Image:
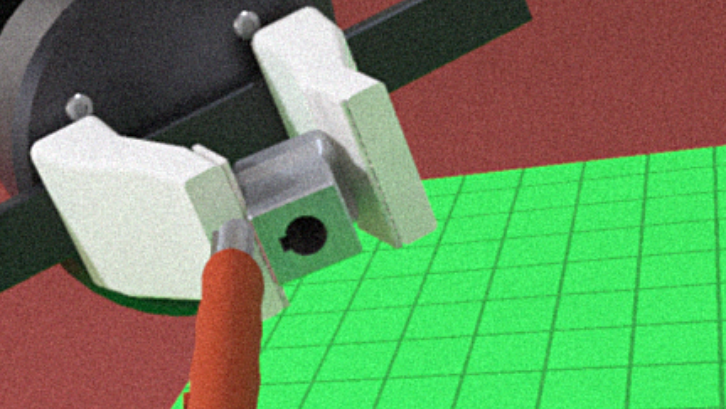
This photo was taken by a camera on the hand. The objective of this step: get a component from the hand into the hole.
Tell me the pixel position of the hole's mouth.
x=306, y=235
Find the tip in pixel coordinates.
x=236, y=233
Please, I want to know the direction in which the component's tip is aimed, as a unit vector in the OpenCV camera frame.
[0.07, -0.54, 0.84]
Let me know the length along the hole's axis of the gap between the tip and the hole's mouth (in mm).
1.6
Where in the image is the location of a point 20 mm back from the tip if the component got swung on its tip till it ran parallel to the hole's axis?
x=243, y=288
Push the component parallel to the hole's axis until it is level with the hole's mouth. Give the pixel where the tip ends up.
x=236, y=229
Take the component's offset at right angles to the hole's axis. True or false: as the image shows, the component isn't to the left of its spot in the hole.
False
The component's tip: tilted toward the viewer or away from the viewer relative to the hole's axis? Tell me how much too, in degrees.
9° toward
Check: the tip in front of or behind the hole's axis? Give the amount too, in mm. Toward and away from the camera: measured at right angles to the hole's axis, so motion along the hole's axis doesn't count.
2.8 mm in front
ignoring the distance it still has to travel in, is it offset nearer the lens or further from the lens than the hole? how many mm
nearer the lens, 2.8 mm
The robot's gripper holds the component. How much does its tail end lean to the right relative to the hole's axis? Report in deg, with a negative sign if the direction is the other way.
-6
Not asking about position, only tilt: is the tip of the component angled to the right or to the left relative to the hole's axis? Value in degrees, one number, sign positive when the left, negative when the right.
-6
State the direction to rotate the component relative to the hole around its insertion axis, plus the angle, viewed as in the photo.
counterclockwise, 19°
